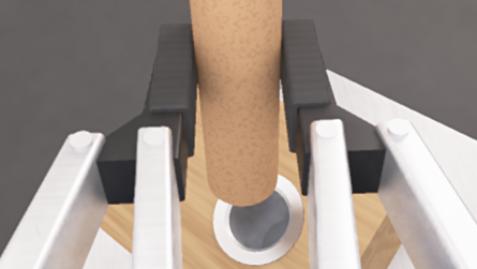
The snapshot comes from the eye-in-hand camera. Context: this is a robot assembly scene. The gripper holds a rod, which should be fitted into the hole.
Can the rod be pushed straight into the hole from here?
Not yet. Swing the rod's tail end 14° left and 19° down in the image, pivoting on its tip. Move the rod 3.7 mm left and 3.2 mm down in the image. Then slide it straight in.
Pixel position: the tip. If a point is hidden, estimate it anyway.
(242, 179)
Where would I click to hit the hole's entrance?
(257, 216)
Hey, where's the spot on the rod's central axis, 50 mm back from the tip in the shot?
(238, 61)
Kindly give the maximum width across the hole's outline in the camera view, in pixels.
64 px
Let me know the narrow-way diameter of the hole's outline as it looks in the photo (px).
59 px
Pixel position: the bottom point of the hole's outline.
(257, 248)
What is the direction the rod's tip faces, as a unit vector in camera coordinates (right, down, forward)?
[0.01, 0.77, 0.64]
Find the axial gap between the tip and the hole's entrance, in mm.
30.8 mm
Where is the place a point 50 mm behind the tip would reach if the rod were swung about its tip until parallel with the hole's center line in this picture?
(185, 115)
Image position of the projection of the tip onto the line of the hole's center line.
(231, 190)
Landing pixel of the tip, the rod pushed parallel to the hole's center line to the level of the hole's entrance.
(267, 206)
